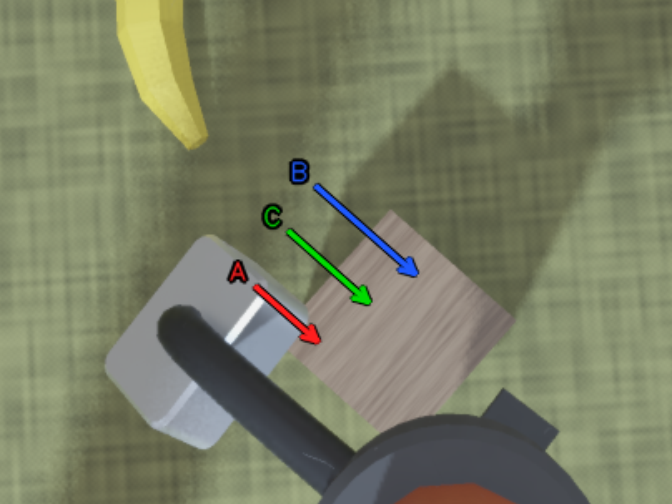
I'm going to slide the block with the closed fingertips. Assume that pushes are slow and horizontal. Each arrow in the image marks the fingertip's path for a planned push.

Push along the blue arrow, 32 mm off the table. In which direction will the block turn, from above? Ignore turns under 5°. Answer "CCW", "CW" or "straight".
CW
